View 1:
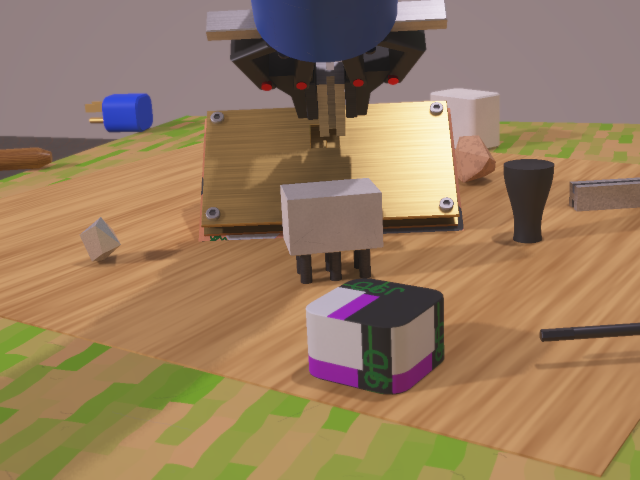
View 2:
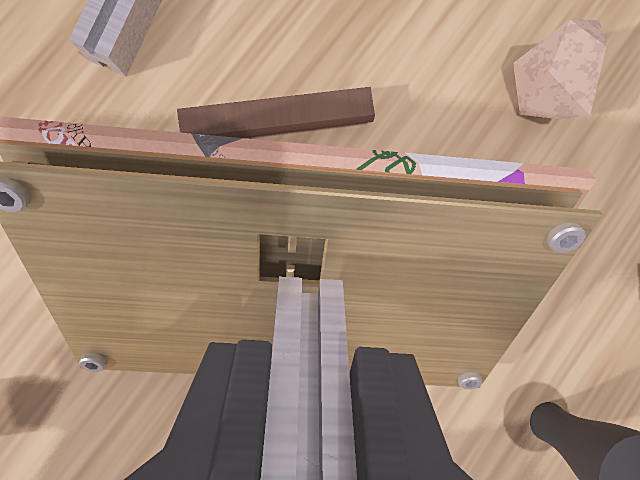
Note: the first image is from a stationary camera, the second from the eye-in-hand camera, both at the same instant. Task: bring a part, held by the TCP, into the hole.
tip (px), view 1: (332, 125)
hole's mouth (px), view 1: (324, 135)
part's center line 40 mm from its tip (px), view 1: (330, 73)
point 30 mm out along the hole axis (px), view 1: (321, 96)
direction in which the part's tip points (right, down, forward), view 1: [0.03, 0.47, 0.88]
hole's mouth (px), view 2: (290, 262)
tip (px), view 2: (308, 298)
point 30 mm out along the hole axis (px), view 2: (280, 394)
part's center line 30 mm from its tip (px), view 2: (306, 464)
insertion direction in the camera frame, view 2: [0.00, -0.64, 0.76]
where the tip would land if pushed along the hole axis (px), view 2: (309, 267)
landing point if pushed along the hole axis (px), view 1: (333, 137)
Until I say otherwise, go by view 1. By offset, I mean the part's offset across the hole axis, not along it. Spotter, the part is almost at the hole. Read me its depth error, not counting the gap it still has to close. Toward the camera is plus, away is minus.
+1.2 mm
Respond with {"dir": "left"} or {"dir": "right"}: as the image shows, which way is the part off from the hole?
{"dir": "right"}
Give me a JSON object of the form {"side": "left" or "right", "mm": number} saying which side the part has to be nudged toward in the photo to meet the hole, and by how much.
{"side": "left", "mm": 4.0}
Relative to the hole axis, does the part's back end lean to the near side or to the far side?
near side
